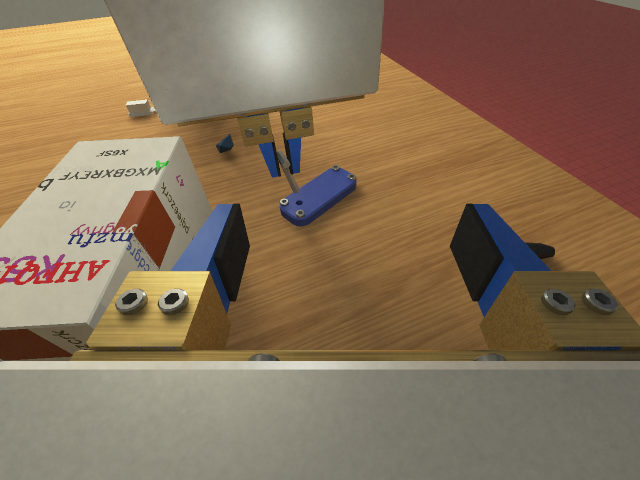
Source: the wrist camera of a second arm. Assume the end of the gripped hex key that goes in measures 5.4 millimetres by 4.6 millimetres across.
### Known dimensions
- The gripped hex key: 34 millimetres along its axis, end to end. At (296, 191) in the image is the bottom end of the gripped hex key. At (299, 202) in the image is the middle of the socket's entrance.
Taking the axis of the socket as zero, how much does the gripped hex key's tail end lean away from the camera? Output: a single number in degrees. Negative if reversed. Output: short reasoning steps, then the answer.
If it were straight, the gripped hex key would be seen about 50° from end-on
It's seen about 50° from end-on
Its tail end leans 50 - 50 = 0°
=> 0

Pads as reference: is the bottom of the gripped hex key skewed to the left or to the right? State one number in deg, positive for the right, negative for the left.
12

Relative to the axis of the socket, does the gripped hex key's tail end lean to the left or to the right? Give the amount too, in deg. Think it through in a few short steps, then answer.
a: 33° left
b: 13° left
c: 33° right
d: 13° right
Bottom at (296, 191)
30 mm back along its center line: (281, 158)
If it were straight, that would be at (292, 155)
The difference has a component of 10.7 px to the left
At about 1.54 px/mm, that's 10.7 / 1.54 = 6.9 mm
Its tail end leans asin(6.9 / 30) = 13° that way, so its bottom points to the right
=> b

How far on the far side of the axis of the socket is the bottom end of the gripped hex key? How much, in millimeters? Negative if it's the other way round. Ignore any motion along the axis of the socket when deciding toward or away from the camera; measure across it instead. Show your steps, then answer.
Bottom at (296, 191), socket at (299, 202)
Gap along the axis ≈ 10.4 mm
Pushed straight in, it lands at (297, 201)
Its miss has a component of 1.2 px further from the camera
Scale that way ≈ 0.9 px/mm
Offset = 1.2 / 0.9 = 1.3 mm
=> 1.3

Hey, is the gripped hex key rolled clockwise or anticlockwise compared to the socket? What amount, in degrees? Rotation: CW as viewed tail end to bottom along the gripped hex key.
Can't tell exactly from this view: probably between 37° clockwise and 11° anticlockwise. I'd look again from closer, or from another side.

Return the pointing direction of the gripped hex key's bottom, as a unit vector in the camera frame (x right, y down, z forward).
[0.25, 0.60, 0.76]
